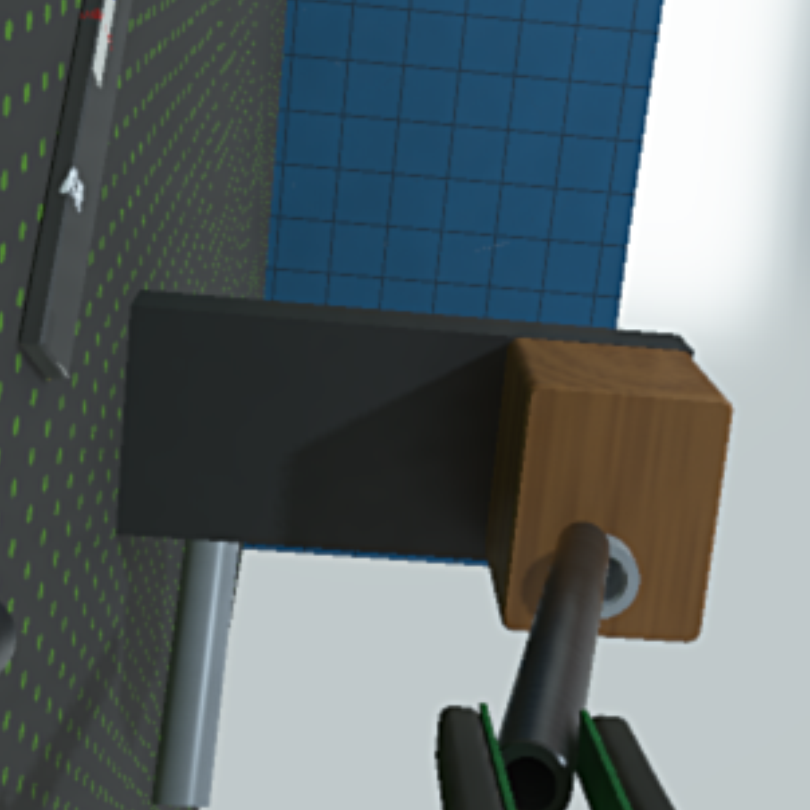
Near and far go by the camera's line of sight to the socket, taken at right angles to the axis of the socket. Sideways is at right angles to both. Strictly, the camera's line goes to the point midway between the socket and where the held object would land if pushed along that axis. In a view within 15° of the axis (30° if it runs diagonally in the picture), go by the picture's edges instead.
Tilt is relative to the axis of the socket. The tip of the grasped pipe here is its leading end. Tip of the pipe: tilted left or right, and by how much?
Right by 10.2°

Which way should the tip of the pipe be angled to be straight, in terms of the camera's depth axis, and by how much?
Toward the camera, 14.8°

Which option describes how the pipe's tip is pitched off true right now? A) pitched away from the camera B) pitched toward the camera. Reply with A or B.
A

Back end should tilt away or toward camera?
away

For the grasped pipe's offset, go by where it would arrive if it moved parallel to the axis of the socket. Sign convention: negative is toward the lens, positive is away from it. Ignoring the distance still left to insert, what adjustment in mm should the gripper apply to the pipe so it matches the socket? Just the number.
15

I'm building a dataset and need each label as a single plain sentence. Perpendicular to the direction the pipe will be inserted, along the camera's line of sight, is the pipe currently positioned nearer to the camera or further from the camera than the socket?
It is positioned nearer to the camera.

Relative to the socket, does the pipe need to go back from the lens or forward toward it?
Back from the lens, 15 mm.
